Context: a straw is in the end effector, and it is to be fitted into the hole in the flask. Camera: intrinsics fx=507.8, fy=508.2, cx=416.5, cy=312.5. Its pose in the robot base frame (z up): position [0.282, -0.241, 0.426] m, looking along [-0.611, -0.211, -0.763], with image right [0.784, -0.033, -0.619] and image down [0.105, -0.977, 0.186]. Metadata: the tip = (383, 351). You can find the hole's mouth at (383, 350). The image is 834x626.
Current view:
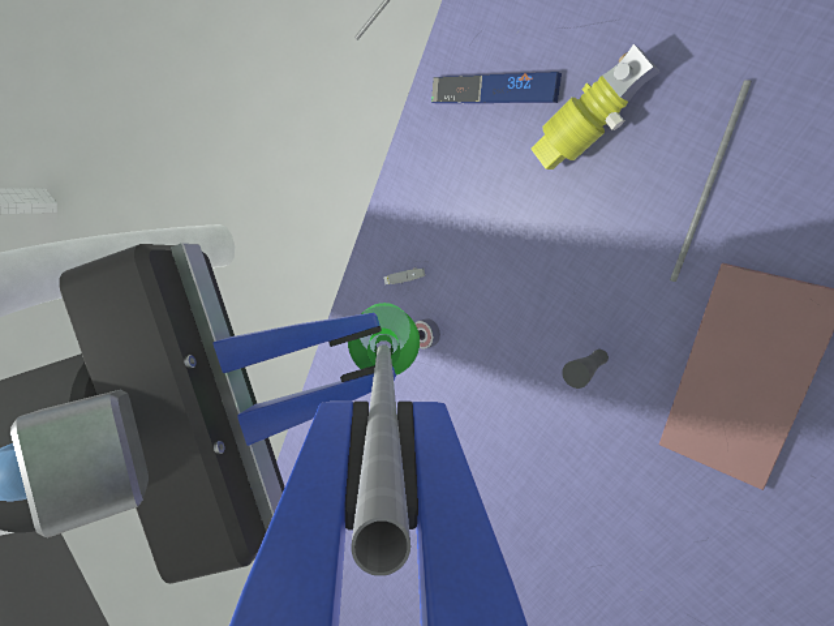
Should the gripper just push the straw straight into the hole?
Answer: Yes. It's lined up and straight, so slide it straight in.
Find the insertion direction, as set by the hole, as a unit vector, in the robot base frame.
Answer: [-0.66, -0.17, -0.73]
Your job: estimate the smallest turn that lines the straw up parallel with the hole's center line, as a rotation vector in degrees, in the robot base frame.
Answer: [0, 0, 0]
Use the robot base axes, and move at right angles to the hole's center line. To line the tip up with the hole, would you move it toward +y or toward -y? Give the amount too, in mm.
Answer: 0 mm
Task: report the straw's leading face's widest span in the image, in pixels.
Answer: 13 px
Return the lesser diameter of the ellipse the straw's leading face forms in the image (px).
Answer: 13 px
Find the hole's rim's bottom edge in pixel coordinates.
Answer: (383, 359)
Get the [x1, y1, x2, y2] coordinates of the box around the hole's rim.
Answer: [374, 340, 393, 359]
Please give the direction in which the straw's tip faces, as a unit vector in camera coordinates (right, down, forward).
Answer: [-0.06, -0.03, 1.00]
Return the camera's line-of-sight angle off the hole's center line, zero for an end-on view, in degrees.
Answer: 6.2°
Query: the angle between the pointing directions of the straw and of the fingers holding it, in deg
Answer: 31.3°
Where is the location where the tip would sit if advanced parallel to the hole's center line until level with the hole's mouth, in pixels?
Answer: (383, 350)
